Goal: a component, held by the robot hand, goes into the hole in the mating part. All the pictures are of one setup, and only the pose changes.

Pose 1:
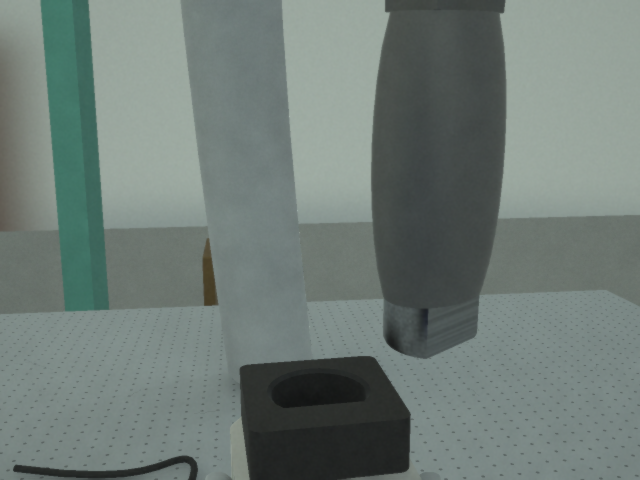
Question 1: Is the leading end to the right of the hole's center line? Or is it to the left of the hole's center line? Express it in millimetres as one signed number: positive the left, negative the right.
-12
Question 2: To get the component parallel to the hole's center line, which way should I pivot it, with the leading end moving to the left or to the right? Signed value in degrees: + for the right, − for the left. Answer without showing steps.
+0.4
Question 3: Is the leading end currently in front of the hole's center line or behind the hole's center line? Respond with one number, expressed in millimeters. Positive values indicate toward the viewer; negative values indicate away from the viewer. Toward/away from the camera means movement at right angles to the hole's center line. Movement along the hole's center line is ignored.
+7
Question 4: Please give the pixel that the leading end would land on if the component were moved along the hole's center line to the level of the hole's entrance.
[427, 422]

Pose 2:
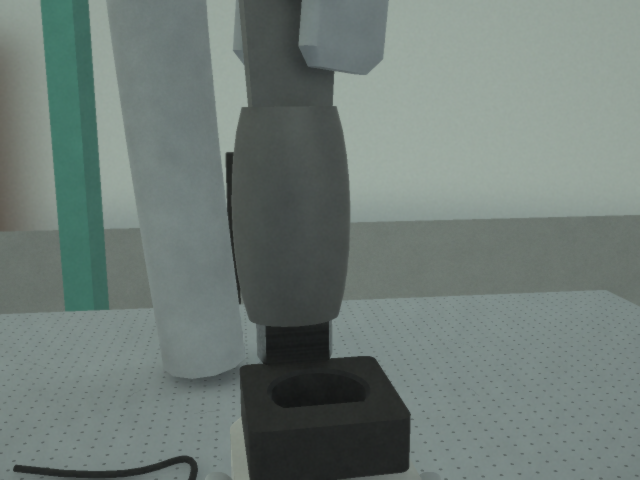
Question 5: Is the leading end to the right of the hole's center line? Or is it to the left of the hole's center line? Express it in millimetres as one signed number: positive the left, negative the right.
+3
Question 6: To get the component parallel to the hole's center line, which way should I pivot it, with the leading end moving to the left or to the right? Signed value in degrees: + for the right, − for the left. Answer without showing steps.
-0.5
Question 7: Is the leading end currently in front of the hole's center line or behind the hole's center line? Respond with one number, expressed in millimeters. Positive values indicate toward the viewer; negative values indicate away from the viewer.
-10
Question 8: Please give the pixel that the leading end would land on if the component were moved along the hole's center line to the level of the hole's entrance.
[294, 357]

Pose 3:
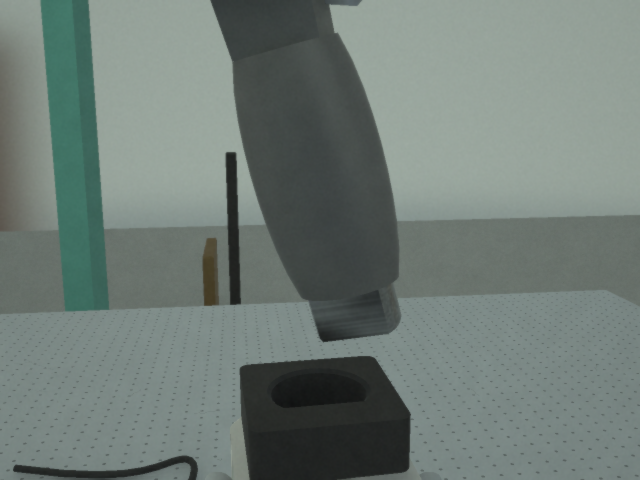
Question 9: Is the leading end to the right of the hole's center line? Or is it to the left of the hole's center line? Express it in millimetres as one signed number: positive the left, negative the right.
-5
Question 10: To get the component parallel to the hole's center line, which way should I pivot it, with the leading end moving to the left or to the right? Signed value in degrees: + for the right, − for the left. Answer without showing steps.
-14.7
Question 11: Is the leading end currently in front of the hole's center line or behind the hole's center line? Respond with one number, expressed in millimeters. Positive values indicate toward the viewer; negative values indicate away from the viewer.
0
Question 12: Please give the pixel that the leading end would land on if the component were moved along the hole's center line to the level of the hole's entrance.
[359, 389]

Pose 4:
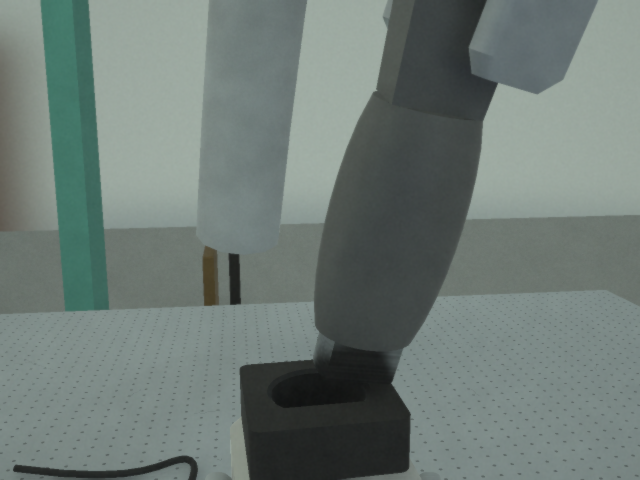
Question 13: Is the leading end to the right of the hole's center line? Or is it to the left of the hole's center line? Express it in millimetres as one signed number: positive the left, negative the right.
-4
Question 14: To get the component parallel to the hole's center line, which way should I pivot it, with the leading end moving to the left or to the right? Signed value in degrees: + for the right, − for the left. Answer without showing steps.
+13.0
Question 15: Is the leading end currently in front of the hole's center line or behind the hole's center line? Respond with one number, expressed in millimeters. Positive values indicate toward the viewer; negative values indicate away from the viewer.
-1
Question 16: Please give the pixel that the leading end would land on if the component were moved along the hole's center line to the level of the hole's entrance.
[352, 386]

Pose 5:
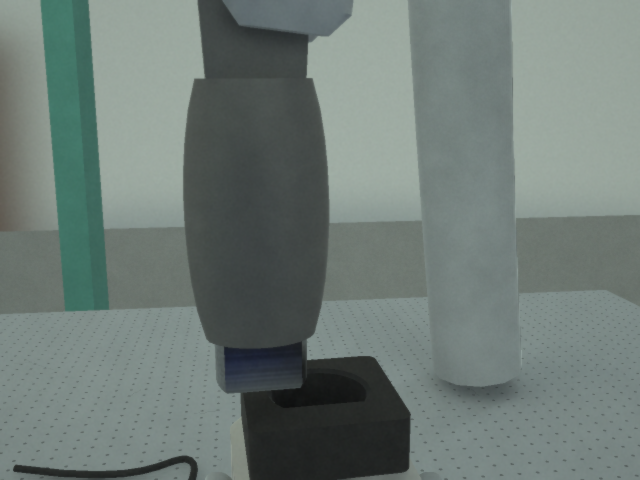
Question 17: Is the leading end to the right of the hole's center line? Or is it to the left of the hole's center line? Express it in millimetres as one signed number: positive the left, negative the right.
+6
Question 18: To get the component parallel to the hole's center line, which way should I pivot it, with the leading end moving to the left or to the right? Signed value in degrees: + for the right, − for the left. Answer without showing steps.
0.0
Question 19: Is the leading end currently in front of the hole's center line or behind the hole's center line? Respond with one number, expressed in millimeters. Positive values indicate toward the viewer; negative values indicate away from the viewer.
+5
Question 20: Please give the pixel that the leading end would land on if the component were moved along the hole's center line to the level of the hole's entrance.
[262, 410]

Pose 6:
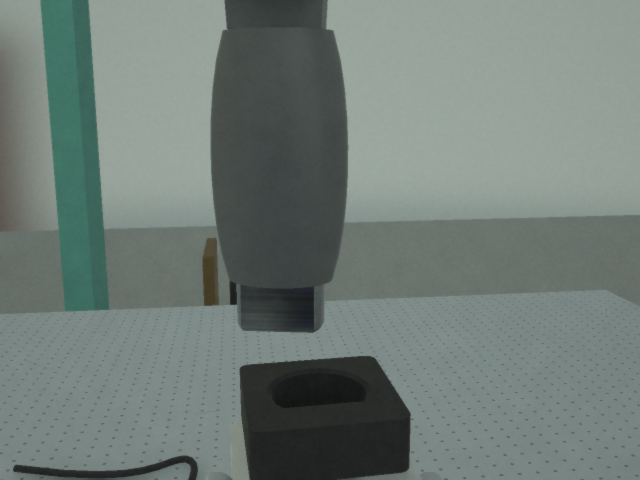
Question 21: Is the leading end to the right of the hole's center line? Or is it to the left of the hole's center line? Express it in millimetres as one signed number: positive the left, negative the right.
+4
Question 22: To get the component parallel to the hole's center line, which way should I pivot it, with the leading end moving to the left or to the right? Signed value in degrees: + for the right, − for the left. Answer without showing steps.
+0.4
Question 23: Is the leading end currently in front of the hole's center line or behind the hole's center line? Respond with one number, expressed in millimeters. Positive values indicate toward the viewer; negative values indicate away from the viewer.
0
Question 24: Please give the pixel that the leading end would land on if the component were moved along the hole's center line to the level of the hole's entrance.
[282, 391]

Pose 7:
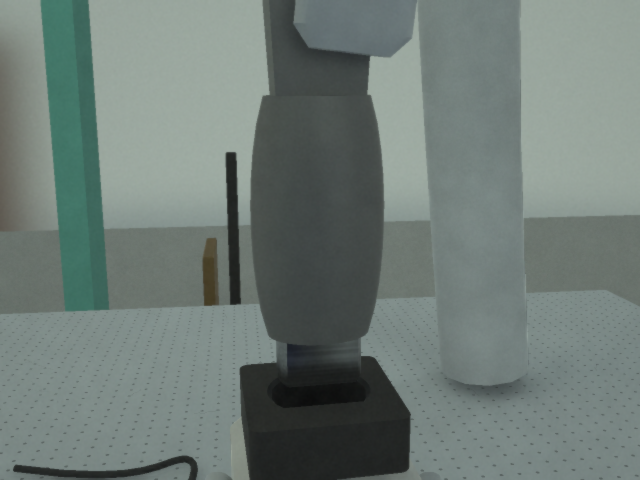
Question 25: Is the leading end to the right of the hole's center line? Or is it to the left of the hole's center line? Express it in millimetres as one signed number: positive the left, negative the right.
0
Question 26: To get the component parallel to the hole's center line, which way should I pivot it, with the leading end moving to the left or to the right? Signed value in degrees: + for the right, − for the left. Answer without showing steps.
0.0
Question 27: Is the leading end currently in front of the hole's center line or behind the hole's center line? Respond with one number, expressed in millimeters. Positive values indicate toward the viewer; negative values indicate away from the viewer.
0
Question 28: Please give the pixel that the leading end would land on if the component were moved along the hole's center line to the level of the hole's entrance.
[318, 389]

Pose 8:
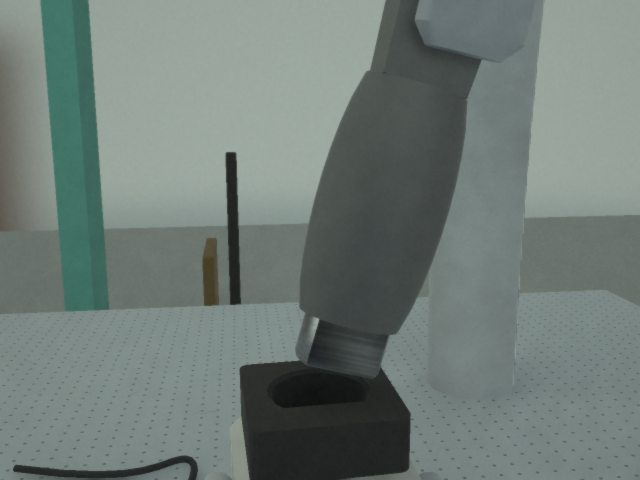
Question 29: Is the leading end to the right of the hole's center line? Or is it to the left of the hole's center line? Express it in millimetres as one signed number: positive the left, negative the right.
-2
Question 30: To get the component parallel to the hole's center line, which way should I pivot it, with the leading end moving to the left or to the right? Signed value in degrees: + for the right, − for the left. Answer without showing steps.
+16.0
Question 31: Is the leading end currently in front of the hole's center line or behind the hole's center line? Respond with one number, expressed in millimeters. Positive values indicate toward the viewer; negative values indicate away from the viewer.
+2
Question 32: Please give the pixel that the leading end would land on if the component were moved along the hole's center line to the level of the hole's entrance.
[335, 396]
